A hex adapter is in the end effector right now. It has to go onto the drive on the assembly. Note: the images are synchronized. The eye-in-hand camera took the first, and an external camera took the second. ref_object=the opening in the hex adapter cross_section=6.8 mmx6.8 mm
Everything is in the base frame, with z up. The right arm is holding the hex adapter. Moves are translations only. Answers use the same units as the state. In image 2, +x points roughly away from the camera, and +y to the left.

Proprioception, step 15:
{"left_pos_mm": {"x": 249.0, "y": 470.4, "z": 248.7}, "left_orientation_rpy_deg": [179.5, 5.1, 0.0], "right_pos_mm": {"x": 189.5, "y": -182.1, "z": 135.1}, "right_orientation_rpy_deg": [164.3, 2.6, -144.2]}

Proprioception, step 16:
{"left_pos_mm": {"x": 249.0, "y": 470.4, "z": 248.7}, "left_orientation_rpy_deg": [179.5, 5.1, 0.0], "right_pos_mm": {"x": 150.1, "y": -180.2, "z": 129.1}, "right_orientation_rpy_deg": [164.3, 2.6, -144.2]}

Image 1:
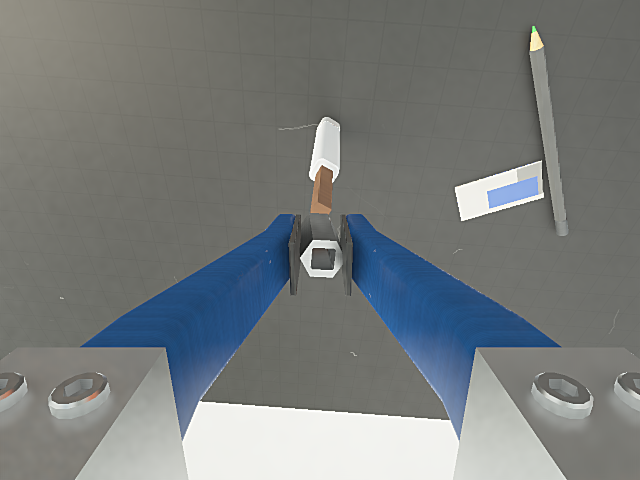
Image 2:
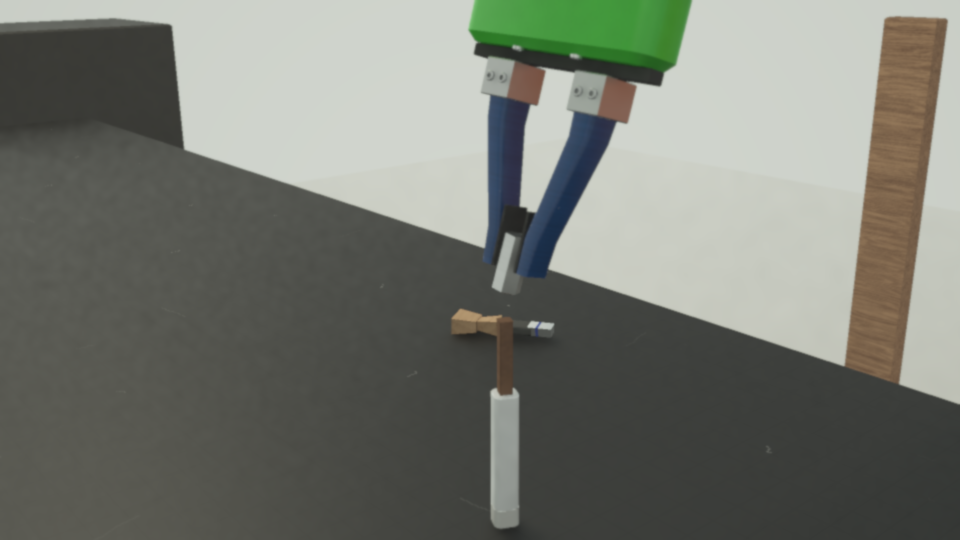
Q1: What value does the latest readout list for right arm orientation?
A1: [164.3, 2.6, -144.2]
